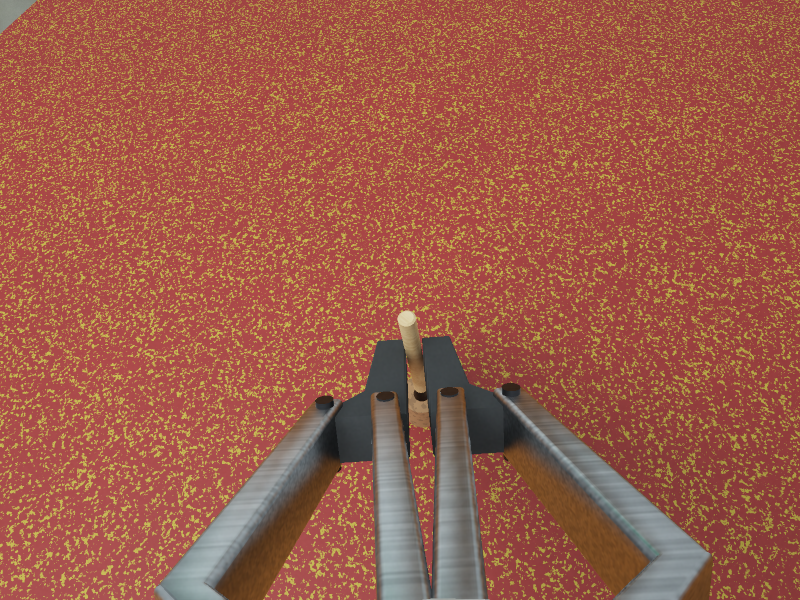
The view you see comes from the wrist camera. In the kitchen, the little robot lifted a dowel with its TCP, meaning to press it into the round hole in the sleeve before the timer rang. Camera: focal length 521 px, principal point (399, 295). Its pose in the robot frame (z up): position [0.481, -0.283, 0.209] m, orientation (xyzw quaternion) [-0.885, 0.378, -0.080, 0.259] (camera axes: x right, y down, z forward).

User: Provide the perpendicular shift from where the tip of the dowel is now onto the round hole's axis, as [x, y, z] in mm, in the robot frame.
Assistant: [0.2, 0.0, 0.0]

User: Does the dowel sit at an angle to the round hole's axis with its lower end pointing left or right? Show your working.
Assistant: Lower end at (421, 386)
50 mm back along its center line: (406, 319)
If it were straight, that would be at (417, 323)
The difference has a component of 10.9 px left
At about 3.44 px/mm, that's 10.9 / 3.44 = 3.2 mm
Its tail end leans asin(3.2 / 50) = 4° that way, so its lower end points right
Answer: Right

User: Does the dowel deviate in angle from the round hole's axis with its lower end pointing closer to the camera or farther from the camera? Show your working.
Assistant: If it were straight, the dowel would be seen about 21° from end-on
It's seen about 23° from end-on
Its tail end leans 23 - 21 = 2° farther from the camera, so its lower end points closer to the camera
Answer: Closer

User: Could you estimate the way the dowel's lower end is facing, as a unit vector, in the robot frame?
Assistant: [0.02, -0.07, -1.00]

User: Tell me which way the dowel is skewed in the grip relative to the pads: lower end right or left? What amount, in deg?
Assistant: Right, 4 degrees
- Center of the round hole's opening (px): (421, 393)
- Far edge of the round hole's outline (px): (421, 385)
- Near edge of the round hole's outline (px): (422, 401)
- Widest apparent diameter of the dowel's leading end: 11 px
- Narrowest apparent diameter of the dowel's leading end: 10 px
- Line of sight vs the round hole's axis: 21 degrees
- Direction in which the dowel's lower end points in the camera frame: [0.12, 0.54, 0.83]
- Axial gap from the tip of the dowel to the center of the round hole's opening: 7.5 mm
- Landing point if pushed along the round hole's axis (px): (421, 393)
